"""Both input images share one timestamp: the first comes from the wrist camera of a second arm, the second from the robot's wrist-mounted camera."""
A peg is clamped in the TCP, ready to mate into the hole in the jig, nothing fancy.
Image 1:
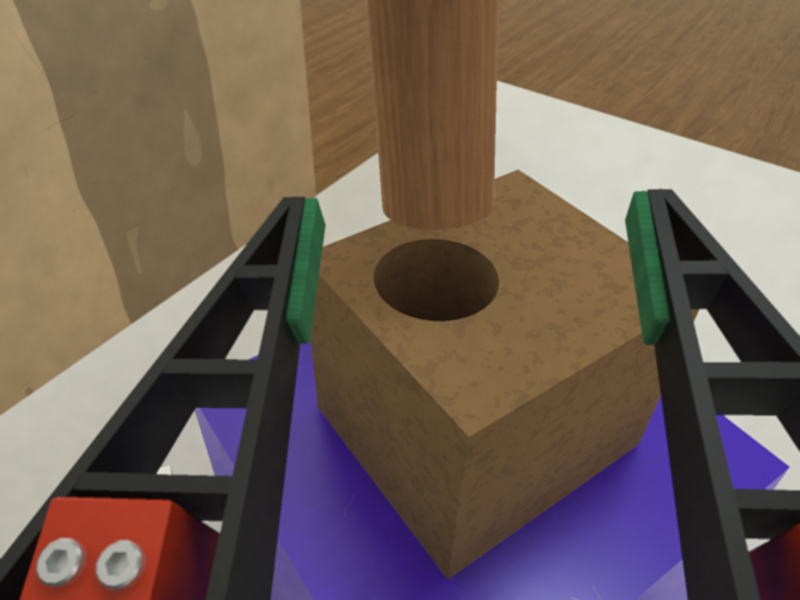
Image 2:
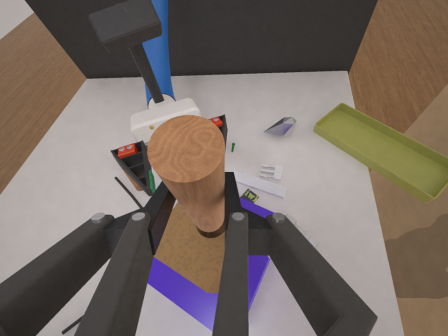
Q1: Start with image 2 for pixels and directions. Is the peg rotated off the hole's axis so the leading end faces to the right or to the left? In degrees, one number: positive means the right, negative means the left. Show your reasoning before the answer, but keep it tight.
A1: Leading end at (209, 216)
50 mm back along its center line: (204, 201)
If it were straight, that would be at (194, 193)
The difference has a component of 10.2 px to the right
At about 1.43 px/mm, that's 10.2 / 1.43 = 7.1 mm
Its top leans asin(7.1 / 50) = 8° that way, so its leading end points to the left
Answer: -8
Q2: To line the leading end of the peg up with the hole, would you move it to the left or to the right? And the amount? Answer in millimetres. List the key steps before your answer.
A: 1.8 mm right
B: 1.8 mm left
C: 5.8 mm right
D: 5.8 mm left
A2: Leading end at (209, 216), hole at (211, 221)
Gap along the axis ≈ 20.9 mm
Pushed straight in, it lands at (213, 223)
Its miss has a component of 1.8 px to the right
Scale that way ≈ 1.0 px/mm
Offset = 1.8 / 1.0 = 1.8 mm
Answer: B
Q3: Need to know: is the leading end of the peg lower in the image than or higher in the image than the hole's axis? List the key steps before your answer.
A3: Leading end at (209, 216), hole at (211, 221)
Gap along the axis ≈ 20.9 mm
Pushed straight in, it lands at (213, 223)
Its miss has a component of 2.2 px toward the bottom of the picture
Scale that way ≈ 1.01 px/mm
Offset = 2.2 / 1.01 = 2.2 mm
Answer: lower
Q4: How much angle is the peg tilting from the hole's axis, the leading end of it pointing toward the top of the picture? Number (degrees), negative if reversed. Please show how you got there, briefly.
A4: Leading end at (209, 216)
50 mm back along its center line: (204, 201)
If it were straight, that would be at (194, 193)
The difference has a component of 8.7 px toward the bottom of the picture
At about 1.36 px/mm, that's 8.7 / 1.36 = 6.4 mm
Its top leans asin(6.4 / 50) = 7° that way, so its leading end points toward the top of the picture
Answer: 7
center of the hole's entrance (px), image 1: (436, 277)
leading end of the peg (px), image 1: (437, 204)
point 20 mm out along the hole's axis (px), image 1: (440, 214)
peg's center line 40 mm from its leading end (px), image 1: (433, 30)
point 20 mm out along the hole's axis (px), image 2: (207, 214)
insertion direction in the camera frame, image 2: [0.14, 0.52, 0.84]
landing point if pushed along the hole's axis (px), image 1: (433, 270)
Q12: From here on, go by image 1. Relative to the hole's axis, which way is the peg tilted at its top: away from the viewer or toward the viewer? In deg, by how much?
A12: away, 10°
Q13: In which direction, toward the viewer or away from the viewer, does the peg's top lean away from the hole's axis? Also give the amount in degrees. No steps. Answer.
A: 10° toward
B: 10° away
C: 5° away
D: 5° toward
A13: B
